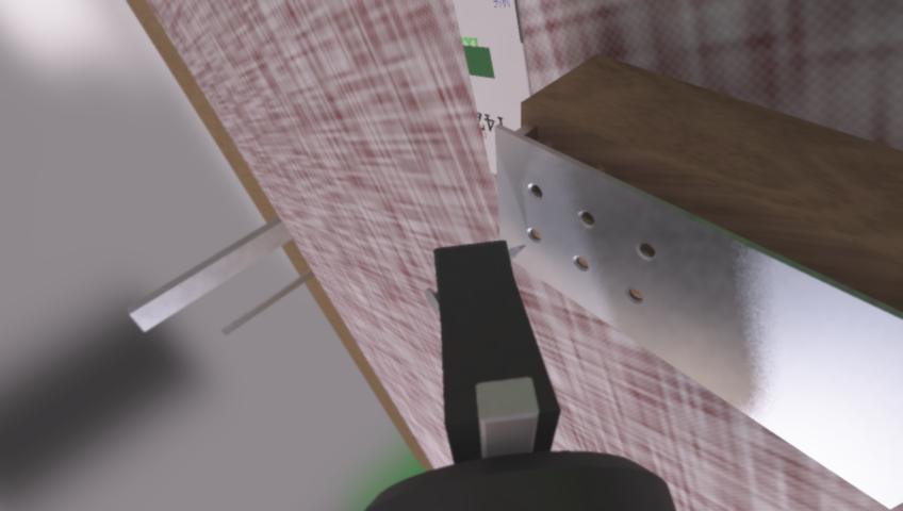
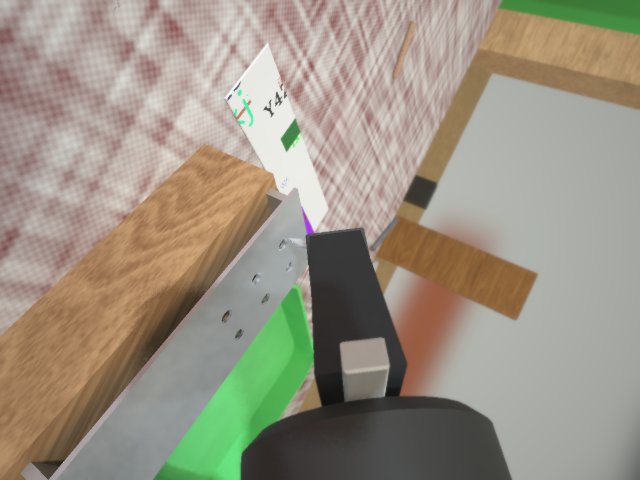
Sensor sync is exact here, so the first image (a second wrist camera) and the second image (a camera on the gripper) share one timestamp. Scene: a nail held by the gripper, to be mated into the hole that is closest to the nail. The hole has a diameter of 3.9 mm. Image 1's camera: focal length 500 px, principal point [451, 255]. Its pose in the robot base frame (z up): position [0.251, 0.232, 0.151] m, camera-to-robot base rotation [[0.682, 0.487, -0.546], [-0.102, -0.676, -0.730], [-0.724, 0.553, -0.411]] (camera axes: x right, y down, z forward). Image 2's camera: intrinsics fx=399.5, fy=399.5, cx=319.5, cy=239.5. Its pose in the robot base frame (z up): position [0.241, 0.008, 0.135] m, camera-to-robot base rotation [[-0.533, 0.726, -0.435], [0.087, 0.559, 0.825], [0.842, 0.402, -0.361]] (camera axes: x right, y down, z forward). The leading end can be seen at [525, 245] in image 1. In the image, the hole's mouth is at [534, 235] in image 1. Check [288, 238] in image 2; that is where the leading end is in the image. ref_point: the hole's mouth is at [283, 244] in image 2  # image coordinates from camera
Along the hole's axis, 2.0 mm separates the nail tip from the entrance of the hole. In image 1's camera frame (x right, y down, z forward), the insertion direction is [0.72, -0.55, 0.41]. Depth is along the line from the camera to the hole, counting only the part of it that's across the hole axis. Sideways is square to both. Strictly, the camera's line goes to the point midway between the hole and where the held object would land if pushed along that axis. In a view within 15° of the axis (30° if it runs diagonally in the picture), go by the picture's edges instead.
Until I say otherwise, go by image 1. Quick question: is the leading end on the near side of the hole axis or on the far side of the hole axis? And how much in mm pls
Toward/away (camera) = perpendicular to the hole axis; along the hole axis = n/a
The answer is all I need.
Far side, 3.8 mm
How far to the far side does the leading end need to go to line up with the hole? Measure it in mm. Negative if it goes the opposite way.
-3.8
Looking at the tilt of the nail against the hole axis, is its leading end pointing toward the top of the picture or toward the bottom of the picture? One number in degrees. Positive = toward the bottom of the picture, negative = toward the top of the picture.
7
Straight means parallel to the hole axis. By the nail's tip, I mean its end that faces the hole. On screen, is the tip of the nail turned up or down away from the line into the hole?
down
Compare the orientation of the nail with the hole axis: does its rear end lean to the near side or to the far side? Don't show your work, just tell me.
Far side
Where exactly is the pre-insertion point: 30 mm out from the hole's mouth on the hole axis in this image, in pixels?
[458, 297]
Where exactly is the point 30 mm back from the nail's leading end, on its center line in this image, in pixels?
[441, 295]
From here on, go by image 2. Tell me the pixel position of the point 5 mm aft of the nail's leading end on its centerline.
[300, 243]
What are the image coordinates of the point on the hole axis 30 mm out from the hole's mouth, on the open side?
[354, 280]
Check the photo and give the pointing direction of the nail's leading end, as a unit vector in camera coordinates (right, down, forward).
[-0.91, -0.33, 0.27]
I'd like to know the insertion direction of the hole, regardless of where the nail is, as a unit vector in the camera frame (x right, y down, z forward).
[-0.84, -0.40, 0.36]
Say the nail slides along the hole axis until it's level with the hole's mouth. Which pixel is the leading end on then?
[283, 236]
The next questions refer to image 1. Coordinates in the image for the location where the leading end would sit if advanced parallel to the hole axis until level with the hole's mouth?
[529, 241]
